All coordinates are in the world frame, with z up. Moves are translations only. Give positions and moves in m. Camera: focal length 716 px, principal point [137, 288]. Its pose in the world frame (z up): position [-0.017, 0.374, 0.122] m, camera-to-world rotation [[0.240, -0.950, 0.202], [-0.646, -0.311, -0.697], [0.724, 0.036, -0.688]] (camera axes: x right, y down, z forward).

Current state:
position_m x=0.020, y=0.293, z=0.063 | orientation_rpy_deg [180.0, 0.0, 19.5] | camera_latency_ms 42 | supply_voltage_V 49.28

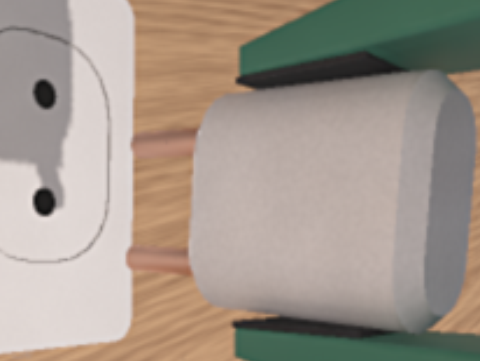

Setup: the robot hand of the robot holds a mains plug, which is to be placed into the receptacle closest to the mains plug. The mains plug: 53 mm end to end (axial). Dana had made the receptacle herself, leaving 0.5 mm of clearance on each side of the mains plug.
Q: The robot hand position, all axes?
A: x=0.020, y=0.293, z=0.063
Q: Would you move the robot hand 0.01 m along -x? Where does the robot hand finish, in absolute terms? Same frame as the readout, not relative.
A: x=0.010, y=0.293, z=0.063
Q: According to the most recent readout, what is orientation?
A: [180.0, 0.0, 19.5]
